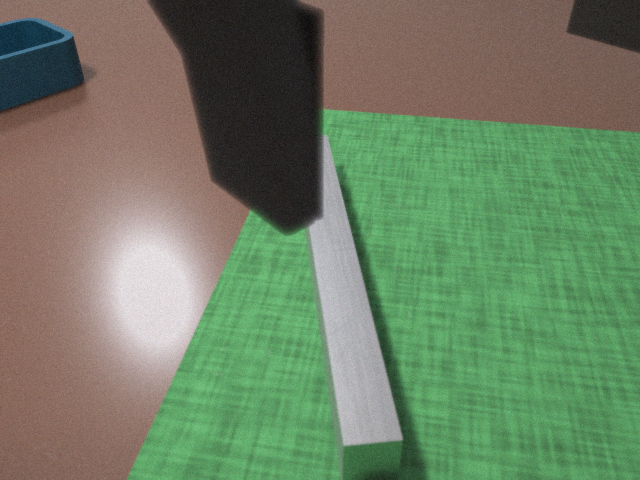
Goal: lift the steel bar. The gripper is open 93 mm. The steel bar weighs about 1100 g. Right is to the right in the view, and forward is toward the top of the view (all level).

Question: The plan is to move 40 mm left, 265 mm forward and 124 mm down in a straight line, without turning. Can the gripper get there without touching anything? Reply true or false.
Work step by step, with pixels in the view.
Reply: Path of the gripper's tip: (477, 100) to (304, 103)
Height above the table: 172 mm to 48 mm
Nothing is in the way.
Answer: true
